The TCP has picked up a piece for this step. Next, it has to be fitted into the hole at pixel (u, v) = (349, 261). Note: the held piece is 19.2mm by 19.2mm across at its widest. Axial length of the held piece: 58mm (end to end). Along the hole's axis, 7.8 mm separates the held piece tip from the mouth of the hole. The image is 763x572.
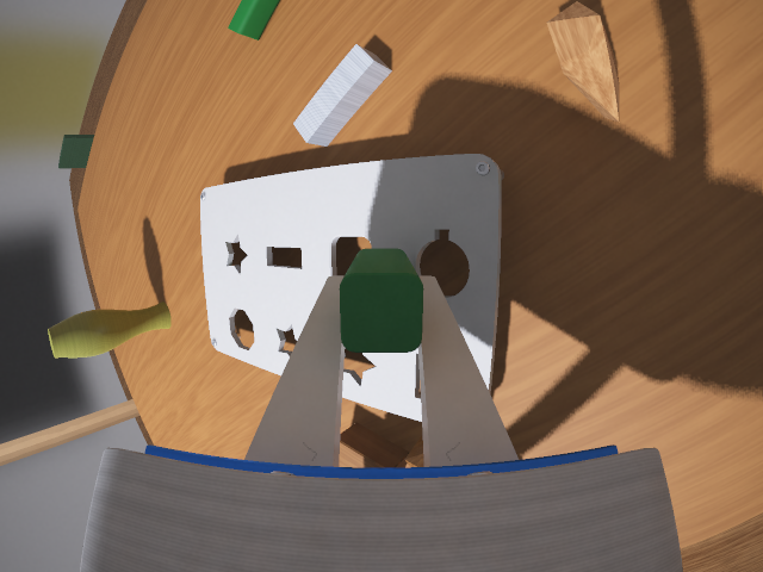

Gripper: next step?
Tilt the piece's tail end 8 degrees toward the top of the picture and 32 degrees to the far side, pivoting on its tip. Shift the piece 7.2 mm toward the top of the picture and 20.0 mm to the far side. Then guide it straight in.
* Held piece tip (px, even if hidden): (381, 273)
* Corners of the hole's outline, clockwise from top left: (330, 236), (370, 237), (371, 289), (331, 284)
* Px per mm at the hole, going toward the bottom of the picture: 2.3
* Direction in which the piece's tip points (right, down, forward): [0.00, -0.20, 0.98]
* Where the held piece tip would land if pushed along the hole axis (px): (392, 270)
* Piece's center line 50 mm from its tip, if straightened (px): (284, 297)
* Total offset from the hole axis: 21.3 mm
